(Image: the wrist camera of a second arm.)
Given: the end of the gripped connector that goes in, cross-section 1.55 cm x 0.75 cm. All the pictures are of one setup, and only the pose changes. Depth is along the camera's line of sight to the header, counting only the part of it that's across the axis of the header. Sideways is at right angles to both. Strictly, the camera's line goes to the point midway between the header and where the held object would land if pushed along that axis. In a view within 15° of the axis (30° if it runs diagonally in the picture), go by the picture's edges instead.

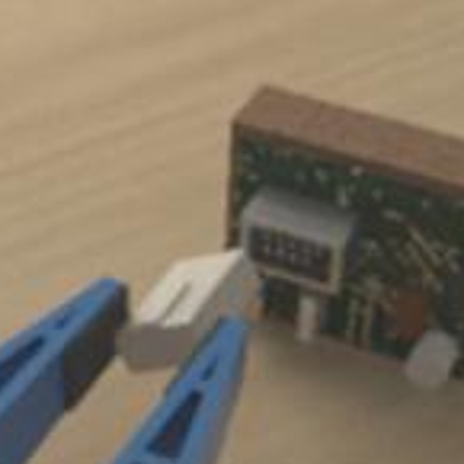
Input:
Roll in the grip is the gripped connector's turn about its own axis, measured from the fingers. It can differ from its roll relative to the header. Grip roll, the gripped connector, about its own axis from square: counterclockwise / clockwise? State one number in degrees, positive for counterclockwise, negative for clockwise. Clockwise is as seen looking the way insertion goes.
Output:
30
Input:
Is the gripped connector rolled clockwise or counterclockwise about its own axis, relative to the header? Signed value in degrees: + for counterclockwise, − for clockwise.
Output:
30
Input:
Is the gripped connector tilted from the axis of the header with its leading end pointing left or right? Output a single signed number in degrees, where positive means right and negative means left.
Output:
0

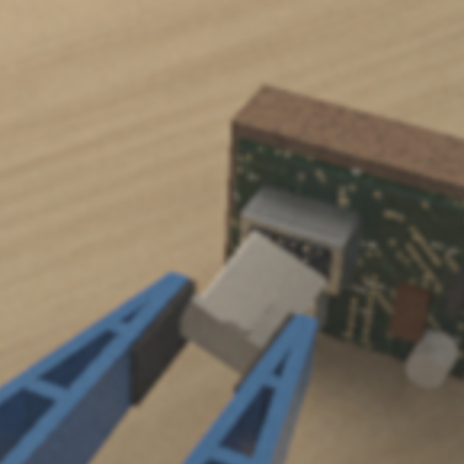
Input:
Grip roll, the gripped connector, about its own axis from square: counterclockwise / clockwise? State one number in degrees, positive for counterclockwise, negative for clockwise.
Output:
-21
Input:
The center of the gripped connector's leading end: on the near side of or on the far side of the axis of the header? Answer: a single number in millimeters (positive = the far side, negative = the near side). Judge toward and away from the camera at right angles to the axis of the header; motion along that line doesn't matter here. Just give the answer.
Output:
-1.7
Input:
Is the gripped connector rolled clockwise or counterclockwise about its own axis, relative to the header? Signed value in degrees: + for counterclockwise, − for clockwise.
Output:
-21
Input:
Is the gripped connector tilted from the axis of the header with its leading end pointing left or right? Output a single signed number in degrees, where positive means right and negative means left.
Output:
1
